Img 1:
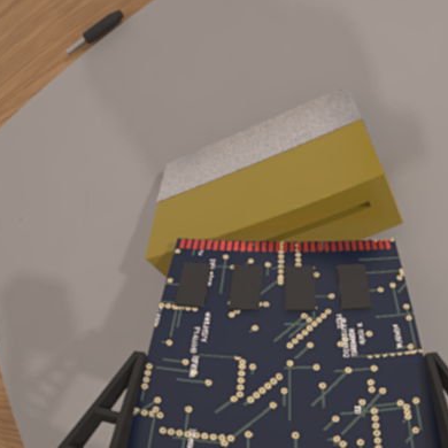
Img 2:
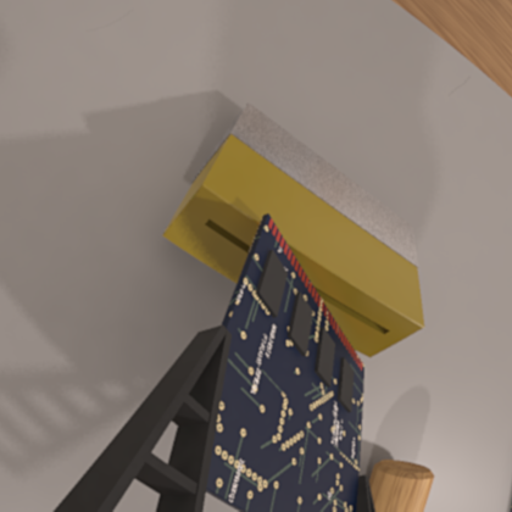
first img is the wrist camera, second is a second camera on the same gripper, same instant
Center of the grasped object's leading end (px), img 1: (286, 242)
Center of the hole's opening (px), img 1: (266, 242)
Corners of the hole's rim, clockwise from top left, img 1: (176, 267), (367, 201), (370, 206), (180, 272)
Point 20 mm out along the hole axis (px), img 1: (269, 298)
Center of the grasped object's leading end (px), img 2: (321, 302)
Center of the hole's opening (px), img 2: (305, 285)
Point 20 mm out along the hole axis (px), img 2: (296, 343)
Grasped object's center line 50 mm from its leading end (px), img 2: (295, 468)
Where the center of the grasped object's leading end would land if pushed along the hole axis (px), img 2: (322, 295)
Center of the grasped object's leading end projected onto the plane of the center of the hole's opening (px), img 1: (285, 236)
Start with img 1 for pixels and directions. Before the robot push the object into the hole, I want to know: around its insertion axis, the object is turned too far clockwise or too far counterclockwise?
Too far clockwise
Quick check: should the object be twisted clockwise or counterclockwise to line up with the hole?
counterclockwise
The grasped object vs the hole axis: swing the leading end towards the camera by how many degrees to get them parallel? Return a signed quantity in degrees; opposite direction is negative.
1
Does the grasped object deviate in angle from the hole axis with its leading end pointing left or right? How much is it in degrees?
Right, 4°
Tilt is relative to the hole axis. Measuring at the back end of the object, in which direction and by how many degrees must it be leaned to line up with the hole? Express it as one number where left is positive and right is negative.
-4°
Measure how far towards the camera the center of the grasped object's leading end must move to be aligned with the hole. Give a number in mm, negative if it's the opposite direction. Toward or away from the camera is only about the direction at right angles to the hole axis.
-2.3
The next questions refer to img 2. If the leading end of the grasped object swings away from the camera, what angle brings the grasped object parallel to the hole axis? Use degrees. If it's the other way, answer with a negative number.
-4
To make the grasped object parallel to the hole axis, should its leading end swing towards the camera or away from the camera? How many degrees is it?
Towards, 4°
